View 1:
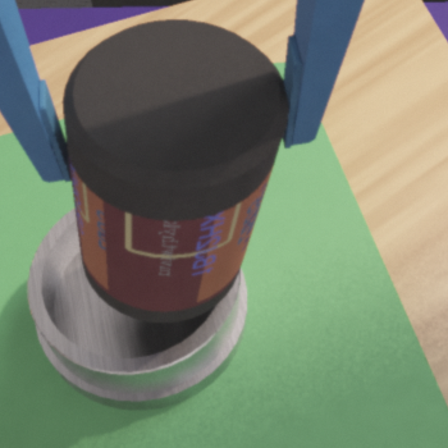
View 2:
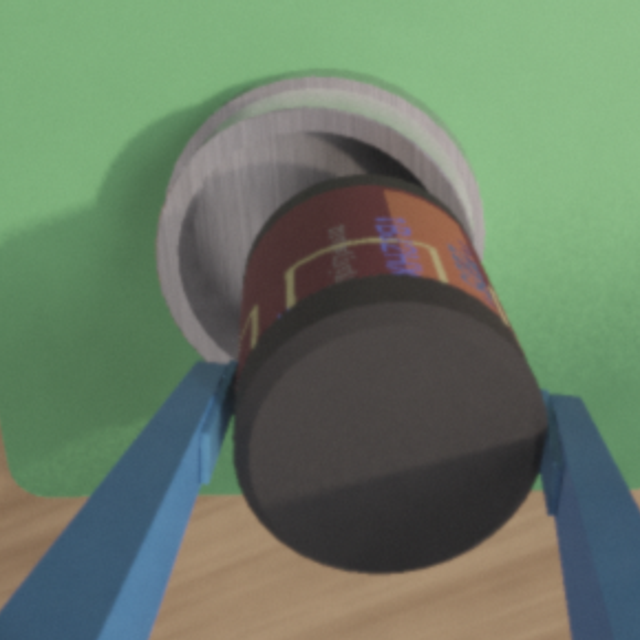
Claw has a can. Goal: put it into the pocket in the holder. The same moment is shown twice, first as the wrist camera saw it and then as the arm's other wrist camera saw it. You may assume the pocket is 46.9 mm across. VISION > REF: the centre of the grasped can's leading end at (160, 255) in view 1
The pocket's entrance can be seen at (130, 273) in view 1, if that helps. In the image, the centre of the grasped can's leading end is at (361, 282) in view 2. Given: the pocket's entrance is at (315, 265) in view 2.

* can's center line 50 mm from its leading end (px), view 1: (174, 97)
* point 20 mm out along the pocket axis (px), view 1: (118, 228)
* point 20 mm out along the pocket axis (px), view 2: (300, 314)
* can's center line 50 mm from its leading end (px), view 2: (392, 447)
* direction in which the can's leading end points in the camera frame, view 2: [-0.10, -0.38, 0.92]
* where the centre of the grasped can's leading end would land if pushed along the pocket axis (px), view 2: (363, 268)
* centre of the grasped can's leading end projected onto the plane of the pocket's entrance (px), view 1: (162, 268)

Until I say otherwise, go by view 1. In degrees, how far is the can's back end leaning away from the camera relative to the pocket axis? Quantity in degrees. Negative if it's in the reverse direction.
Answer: -1

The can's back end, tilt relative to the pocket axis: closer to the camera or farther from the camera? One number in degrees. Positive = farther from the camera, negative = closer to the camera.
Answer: -1

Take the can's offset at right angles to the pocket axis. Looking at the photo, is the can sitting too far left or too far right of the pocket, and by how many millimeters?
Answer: Too far right, 8.2 mm

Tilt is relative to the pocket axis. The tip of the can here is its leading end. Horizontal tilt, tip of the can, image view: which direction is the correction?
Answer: Right

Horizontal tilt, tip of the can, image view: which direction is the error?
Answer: Left
